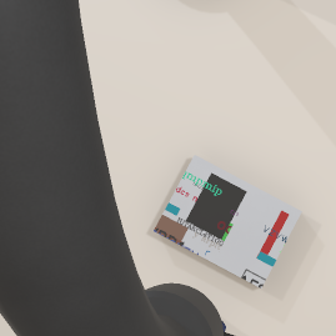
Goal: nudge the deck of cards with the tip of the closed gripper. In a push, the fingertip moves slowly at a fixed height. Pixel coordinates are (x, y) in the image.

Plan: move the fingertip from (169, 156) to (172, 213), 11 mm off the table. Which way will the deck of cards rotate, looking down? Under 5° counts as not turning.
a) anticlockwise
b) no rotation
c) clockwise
a
